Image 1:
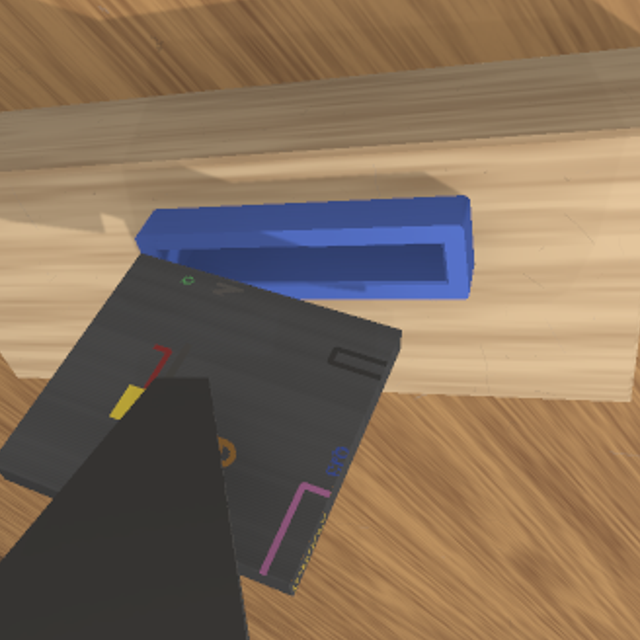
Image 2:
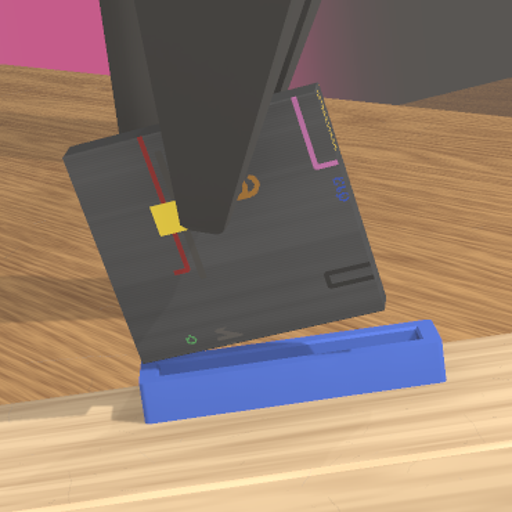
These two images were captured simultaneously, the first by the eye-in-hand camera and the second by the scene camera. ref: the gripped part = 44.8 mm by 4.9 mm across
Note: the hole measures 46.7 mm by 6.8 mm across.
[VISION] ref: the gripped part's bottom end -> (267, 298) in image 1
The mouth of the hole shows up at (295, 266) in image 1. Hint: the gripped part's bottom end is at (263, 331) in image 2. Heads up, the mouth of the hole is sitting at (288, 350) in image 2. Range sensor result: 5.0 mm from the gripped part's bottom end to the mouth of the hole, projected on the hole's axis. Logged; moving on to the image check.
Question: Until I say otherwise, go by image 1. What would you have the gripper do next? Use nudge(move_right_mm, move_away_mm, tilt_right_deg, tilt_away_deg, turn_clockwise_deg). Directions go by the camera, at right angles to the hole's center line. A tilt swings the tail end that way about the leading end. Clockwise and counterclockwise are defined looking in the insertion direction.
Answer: nudge(2.1, -4.2, 5, -12, -12)
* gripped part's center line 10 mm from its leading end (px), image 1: (239, 347)
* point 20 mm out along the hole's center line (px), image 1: (258, 354)
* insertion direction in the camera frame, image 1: [0.25, -0.72, 0.65]
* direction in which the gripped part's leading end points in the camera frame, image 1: [0.39, -0.79, 0.48]
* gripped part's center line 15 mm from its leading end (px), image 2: (237, 257)
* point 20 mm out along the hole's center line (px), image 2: (274, 243)
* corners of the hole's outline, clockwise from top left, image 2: (159, 362), (415, 326), (420, 338), (158, 375)
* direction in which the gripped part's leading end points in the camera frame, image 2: [0.30, 0.89, 0.36]
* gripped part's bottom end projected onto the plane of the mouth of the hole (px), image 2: (267, 358)
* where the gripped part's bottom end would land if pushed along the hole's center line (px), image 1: (275, 279)
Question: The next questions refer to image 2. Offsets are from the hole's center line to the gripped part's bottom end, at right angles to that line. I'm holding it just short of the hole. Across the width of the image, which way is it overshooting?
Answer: To the left.
